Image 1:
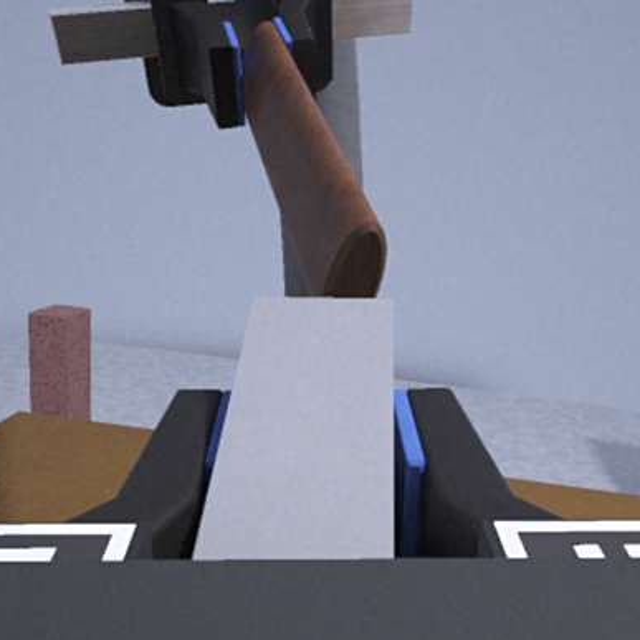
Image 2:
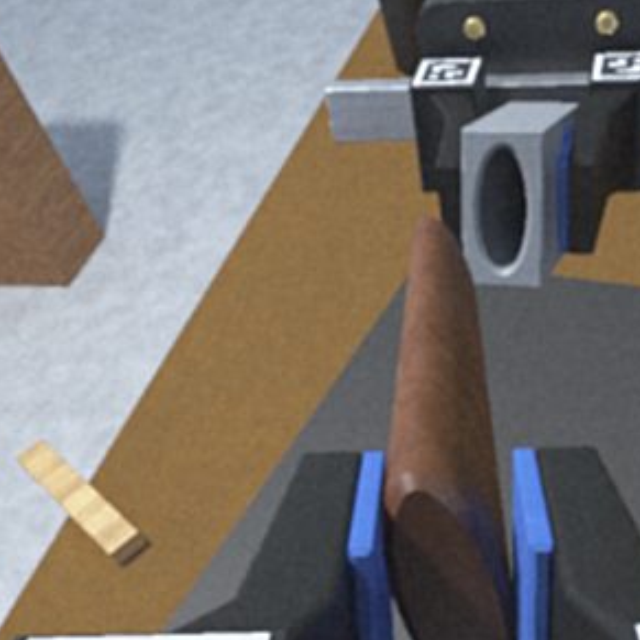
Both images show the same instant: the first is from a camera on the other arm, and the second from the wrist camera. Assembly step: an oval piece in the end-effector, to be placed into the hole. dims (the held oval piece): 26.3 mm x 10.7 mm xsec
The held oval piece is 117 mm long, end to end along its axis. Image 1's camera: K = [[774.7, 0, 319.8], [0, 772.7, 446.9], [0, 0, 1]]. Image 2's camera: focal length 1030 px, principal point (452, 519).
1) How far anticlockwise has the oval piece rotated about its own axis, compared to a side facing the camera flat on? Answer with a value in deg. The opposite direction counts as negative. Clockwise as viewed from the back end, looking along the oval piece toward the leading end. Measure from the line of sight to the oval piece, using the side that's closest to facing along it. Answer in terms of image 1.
36
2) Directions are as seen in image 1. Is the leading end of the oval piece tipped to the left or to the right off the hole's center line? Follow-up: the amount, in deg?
16° right
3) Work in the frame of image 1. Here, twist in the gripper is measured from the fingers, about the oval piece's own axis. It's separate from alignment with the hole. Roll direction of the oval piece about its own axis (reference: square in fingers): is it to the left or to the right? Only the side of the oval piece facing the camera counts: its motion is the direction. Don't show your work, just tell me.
right
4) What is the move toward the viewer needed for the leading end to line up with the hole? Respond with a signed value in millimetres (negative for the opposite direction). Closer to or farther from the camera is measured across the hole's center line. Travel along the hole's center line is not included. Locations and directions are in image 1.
5.8
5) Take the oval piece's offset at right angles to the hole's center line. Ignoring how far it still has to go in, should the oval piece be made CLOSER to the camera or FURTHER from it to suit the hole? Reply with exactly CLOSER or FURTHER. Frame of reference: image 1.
CLOSER
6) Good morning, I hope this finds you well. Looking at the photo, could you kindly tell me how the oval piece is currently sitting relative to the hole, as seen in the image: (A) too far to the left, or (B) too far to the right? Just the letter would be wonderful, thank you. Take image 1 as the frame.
B
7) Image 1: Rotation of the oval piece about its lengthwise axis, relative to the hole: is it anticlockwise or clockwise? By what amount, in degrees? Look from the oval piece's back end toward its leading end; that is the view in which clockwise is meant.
16° anticlockwise
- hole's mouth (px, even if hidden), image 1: (325, 395)
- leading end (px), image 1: (354, 289)
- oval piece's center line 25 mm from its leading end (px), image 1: (325, 223)
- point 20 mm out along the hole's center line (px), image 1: (333, 316)
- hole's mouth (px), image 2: (501, 211)
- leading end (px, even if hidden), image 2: (445, 282)
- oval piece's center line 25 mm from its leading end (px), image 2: (446, 319)
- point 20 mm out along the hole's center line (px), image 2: (480, 231)
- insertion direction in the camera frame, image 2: [0.26, -0.46, 0.85]
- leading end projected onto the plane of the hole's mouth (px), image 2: (489, 238)
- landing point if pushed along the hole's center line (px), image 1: (344, 427)
